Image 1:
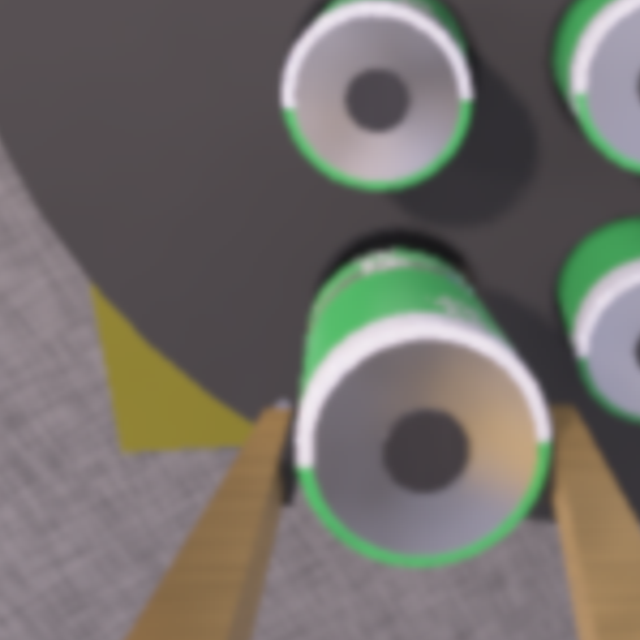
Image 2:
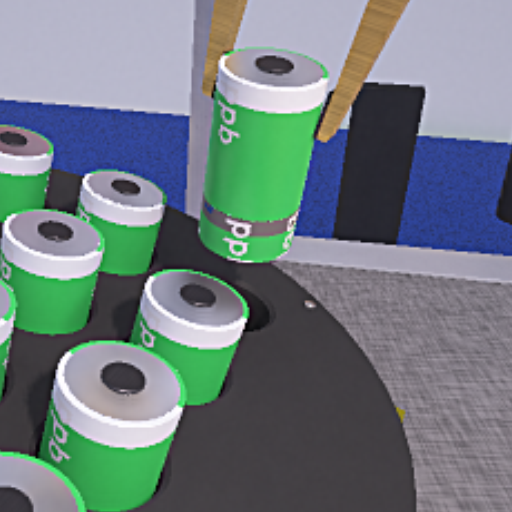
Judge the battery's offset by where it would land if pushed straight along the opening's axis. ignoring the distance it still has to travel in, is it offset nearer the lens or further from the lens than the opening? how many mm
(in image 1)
nearer the lens, 7.5 mm
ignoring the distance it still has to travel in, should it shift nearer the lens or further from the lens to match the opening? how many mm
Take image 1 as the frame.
further from the lens, 7.5 mm
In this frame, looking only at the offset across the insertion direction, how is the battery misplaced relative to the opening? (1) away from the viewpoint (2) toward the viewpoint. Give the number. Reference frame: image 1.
2
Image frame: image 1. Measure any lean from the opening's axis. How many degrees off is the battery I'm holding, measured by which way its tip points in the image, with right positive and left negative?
-5°
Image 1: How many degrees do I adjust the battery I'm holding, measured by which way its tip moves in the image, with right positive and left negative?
5°
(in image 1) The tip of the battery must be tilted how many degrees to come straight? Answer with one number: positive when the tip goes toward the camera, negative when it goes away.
+11°
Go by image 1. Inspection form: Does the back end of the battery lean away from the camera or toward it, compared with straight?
The back end leans 11° toward the camera.
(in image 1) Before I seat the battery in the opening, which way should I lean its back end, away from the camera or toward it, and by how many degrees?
Away from the camera, by 11 degrees.
